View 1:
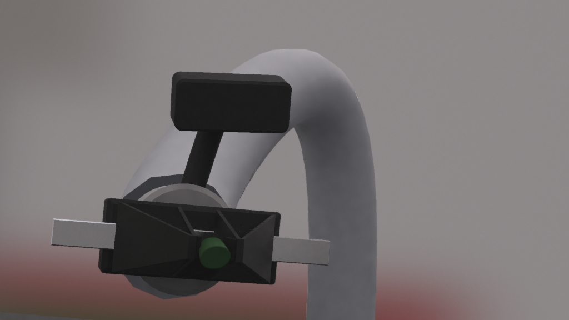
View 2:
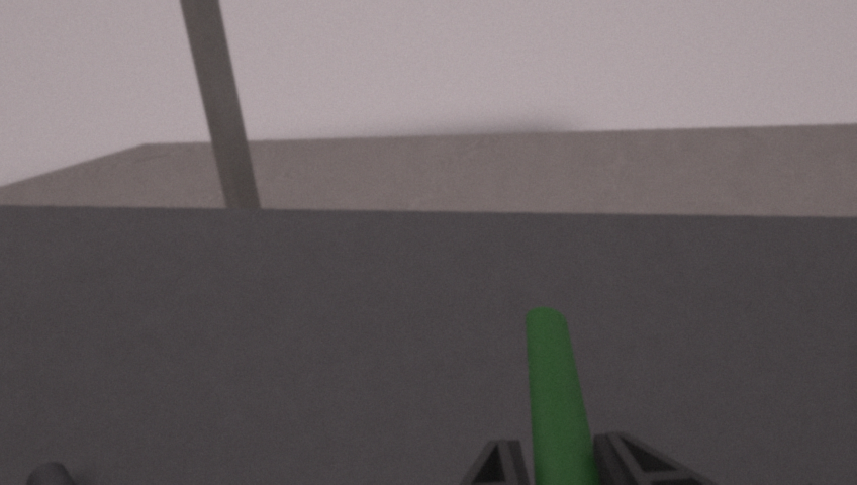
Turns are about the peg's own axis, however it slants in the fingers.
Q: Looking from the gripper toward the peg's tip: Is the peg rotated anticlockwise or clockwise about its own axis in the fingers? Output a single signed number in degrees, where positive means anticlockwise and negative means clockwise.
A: -17

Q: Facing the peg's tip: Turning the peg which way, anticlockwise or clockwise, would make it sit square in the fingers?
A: clockwise
